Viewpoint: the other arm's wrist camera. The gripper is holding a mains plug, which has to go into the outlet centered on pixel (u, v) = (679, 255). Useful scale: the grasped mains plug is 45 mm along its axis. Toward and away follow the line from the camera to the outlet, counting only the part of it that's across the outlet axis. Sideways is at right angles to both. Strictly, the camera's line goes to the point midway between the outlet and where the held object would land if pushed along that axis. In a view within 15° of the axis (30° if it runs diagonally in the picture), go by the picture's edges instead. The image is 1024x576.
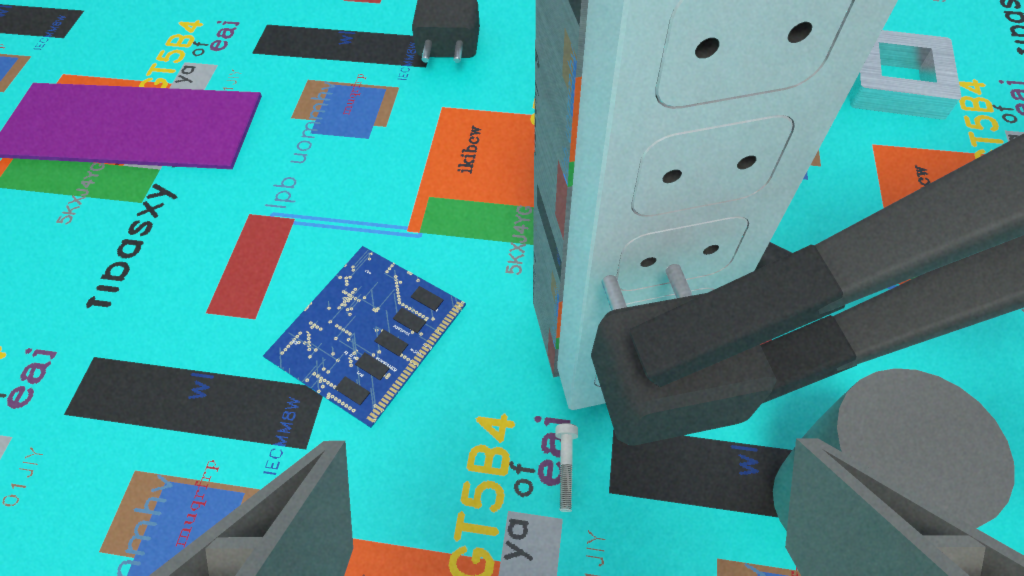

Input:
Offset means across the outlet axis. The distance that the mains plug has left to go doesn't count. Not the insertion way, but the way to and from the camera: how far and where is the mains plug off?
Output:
5.8 mm too close to the camera

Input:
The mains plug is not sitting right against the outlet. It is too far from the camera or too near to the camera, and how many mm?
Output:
Too near to the camera, by 5.8 mm.

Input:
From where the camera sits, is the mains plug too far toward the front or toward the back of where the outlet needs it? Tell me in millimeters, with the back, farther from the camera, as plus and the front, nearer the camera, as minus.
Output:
-5.8 mm

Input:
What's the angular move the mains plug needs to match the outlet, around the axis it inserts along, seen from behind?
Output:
3 degrees counterclockwise

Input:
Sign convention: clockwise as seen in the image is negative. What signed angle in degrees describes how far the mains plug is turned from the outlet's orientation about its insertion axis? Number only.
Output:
-3

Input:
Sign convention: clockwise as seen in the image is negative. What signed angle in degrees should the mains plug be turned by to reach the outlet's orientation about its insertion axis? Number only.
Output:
3

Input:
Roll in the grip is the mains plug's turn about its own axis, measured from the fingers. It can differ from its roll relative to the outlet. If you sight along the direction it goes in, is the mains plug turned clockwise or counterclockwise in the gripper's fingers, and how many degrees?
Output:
Clockwise, 30 degrees

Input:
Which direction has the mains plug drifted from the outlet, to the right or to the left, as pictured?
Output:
It has drifted to the left.

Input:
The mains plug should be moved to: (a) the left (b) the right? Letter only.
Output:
b
